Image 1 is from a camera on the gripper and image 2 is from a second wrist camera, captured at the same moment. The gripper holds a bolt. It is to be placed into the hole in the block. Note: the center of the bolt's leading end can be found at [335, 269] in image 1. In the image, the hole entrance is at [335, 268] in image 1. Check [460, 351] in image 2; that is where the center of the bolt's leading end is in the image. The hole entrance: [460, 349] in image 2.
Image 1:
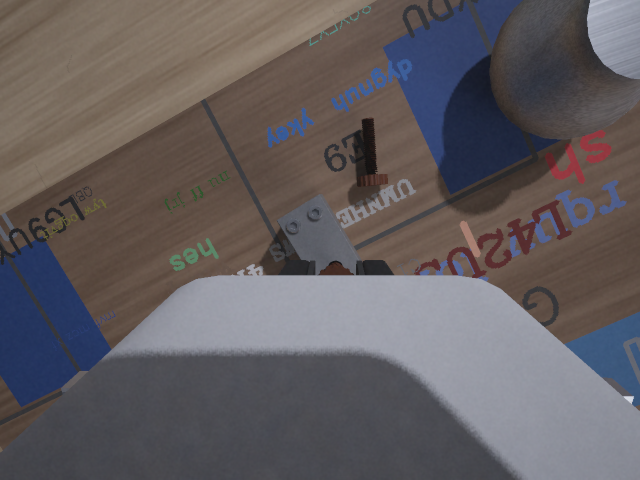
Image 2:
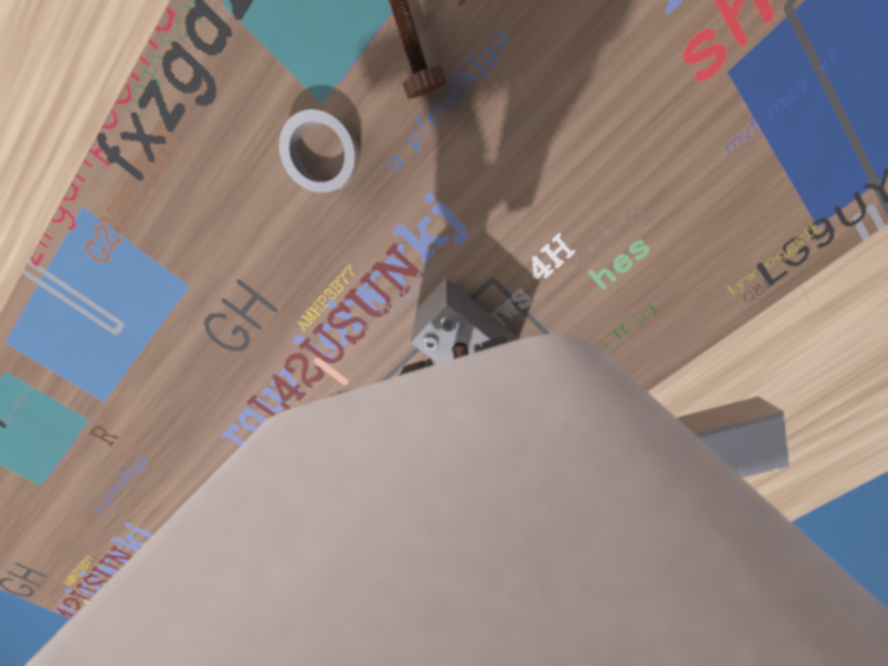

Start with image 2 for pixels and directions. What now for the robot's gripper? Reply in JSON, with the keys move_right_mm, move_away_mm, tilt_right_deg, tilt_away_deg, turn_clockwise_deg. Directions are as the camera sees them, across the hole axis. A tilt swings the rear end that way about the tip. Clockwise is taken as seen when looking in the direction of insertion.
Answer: {"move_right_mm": 0.0, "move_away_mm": 0.0, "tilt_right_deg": 0, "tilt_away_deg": 0, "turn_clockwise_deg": 0}
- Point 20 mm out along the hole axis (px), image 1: [335, 280]
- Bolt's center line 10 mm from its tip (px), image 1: [335, 274]
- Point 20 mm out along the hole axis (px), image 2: [462, 377]
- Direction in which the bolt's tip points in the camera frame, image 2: [0.00, -0.41, 0.91]
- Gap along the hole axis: 1.8 mm
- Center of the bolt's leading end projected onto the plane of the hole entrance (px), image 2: [460, 349]
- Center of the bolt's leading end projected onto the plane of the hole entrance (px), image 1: [335, 268]
